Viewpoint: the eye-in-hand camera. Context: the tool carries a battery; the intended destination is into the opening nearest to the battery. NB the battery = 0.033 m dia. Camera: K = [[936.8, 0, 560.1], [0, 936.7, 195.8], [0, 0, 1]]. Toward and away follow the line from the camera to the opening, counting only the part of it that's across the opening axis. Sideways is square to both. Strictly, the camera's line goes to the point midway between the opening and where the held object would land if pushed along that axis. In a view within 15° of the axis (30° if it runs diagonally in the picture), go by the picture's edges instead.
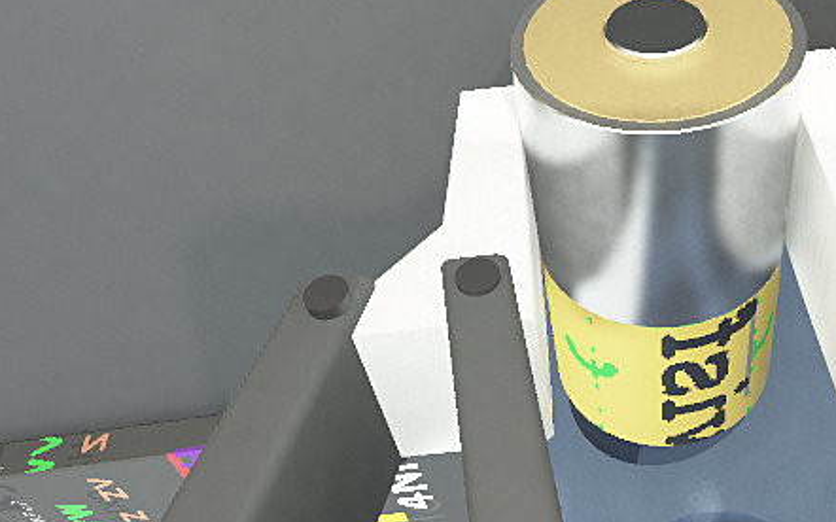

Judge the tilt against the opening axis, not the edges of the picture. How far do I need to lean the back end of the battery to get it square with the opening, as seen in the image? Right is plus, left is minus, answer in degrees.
-17°
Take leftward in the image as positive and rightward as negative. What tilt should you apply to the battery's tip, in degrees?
-17°
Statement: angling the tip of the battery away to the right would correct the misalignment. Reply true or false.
true
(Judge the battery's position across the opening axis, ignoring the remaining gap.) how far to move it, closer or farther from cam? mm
farther, 2.1 mm
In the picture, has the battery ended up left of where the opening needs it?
No
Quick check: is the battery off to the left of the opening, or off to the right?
It's off to the right.
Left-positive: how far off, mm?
-1.2 mm
